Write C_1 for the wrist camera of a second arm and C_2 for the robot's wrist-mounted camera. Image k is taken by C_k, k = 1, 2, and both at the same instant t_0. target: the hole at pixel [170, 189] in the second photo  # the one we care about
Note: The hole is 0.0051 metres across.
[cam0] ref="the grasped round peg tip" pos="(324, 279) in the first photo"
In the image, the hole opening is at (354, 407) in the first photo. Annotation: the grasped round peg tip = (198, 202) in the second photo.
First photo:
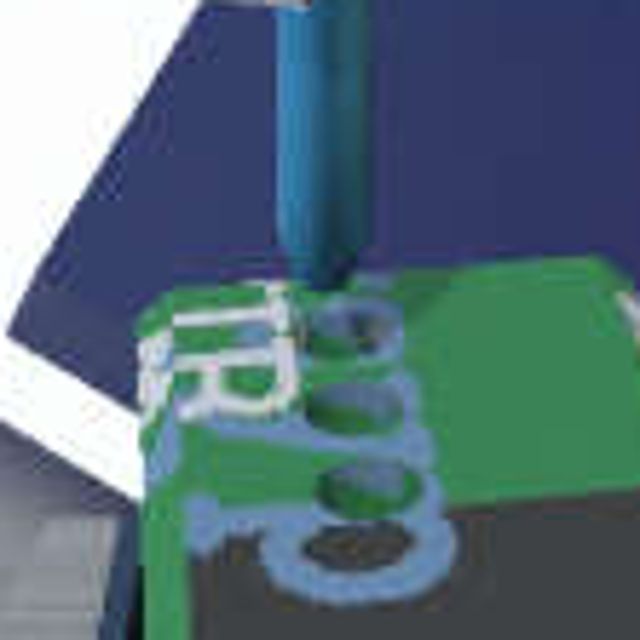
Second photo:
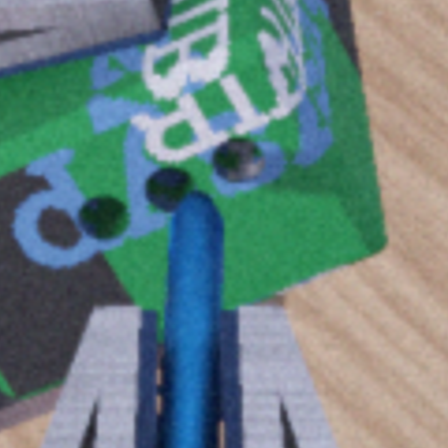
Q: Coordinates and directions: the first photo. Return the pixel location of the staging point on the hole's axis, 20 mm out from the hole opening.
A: (344, 21)

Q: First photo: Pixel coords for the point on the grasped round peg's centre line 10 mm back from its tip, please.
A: (324, 93)

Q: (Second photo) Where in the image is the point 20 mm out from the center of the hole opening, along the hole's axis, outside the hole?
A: (164, 344)

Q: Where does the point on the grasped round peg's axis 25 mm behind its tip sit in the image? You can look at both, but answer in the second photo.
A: (188, 423)

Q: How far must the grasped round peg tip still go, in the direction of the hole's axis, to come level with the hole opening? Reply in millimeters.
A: 5 mm

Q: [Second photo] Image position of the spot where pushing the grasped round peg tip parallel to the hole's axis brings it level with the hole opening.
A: (198, 167)

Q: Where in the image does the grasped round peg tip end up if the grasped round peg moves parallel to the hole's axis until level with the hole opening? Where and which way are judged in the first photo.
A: (327, 373)

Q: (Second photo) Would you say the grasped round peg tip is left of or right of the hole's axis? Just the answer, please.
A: Right

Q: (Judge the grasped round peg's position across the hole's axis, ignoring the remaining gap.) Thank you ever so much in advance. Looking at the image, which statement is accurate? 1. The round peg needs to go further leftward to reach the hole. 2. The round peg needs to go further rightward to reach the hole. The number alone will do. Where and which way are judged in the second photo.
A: 1

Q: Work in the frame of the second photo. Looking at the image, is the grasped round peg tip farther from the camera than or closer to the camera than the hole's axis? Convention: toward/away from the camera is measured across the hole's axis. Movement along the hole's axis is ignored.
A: Closer

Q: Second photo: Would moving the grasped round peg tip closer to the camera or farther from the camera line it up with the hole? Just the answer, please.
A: Farther

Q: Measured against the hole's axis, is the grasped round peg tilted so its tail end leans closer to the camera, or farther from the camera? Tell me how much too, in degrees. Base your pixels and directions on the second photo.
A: Farther, 2°

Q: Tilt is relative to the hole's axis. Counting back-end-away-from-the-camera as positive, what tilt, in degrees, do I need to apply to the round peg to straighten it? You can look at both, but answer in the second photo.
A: -2 degrees

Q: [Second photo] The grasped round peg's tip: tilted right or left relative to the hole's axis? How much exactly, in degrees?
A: Right, 1°
